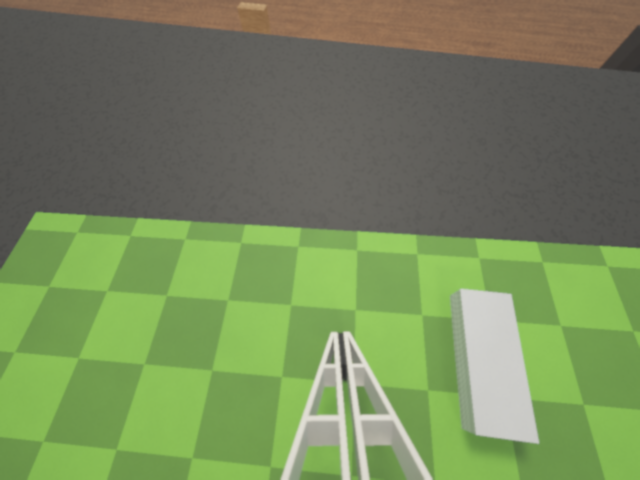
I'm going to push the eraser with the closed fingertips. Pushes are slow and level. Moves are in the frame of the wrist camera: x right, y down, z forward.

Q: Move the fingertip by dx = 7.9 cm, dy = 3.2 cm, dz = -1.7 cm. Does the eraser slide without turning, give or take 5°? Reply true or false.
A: false
